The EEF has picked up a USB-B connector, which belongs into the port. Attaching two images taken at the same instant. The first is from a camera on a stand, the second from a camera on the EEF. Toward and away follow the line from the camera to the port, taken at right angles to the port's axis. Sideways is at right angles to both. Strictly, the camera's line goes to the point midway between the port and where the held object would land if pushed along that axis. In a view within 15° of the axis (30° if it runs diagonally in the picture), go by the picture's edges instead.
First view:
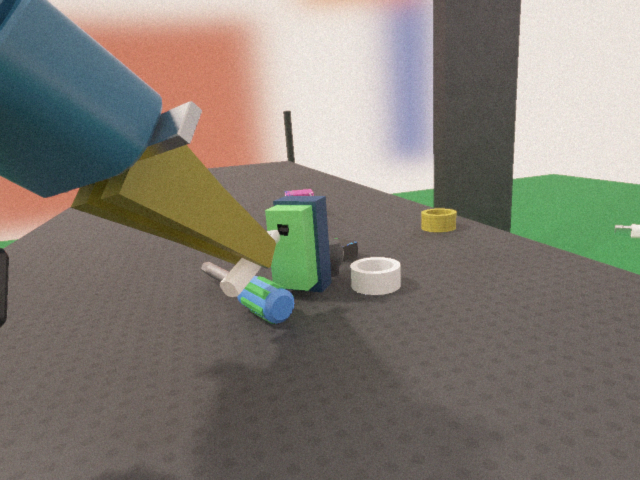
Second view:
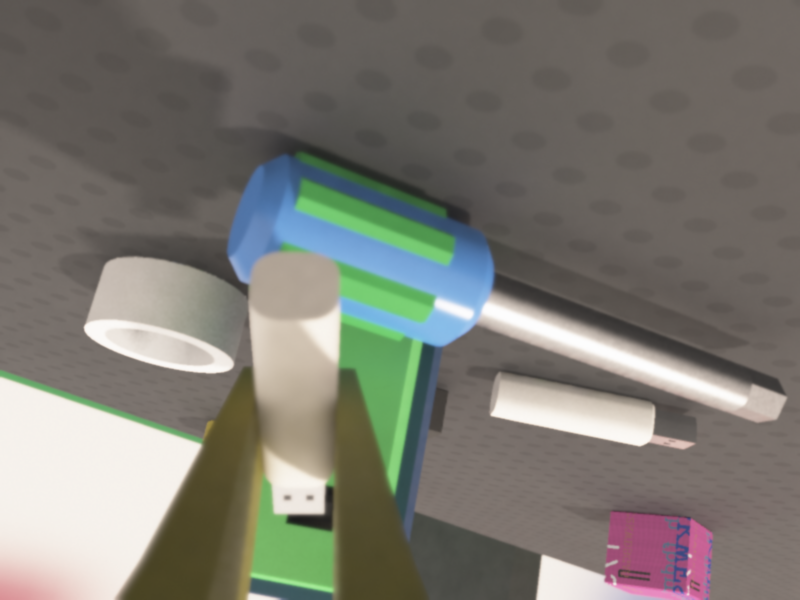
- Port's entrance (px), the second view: [313, 505]
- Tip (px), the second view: [300, 493]

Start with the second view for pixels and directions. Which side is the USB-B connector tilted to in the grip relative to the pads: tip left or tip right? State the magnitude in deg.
0°
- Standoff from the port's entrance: 12 mm
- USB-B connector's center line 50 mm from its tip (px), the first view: [232, 285]
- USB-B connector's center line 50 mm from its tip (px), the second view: [295, 301]

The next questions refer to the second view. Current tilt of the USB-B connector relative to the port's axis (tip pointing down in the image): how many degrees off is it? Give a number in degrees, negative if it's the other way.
18

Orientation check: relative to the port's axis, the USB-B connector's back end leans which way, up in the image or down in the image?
Up

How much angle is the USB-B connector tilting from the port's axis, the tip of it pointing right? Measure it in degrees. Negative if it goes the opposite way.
-8

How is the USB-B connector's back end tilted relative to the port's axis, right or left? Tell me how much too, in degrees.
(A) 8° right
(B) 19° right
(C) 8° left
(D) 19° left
A
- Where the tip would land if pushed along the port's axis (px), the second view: [312, 505]
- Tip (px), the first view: [274, 234]
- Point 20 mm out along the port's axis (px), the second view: [292, 486]
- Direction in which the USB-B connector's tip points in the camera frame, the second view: [-0.07, 0.64, 0.77]
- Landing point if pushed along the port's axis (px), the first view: [283, 230]
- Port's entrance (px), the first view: [283, 230]

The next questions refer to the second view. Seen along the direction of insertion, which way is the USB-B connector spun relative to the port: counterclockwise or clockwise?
It's spun counterclockwise.
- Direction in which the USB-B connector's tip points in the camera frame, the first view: [0.40, -0.58, 0.71]
